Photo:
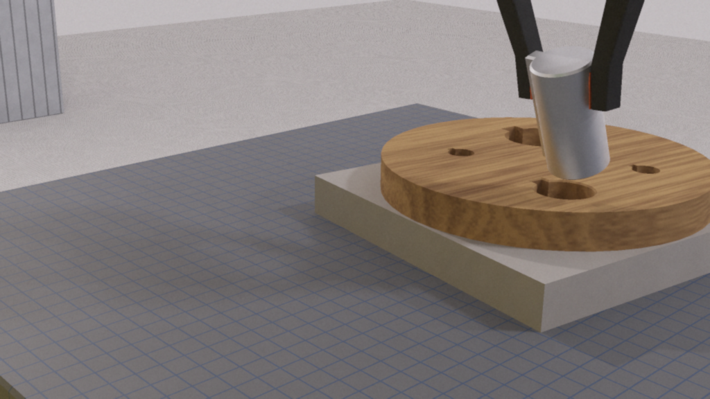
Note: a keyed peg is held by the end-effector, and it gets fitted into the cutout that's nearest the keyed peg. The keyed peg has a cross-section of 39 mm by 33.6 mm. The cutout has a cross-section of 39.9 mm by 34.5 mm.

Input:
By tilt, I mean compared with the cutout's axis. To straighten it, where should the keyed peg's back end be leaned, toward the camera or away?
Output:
It should be leaned away from the camera.
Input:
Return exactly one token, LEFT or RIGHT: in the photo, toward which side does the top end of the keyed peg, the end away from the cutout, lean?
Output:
LEFT
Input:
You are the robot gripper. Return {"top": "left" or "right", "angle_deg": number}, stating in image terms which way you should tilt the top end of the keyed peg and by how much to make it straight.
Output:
{"top": "right", "angle_deg": 12}
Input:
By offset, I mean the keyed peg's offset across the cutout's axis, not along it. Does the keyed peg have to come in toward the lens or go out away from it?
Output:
out
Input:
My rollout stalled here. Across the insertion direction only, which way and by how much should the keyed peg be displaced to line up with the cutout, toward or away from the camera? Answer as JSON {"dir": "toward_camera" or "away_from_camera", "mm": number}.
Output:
{"dir": "away_from_camera", "mm": 15.5}
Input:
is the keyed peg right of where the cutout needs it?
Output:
yes
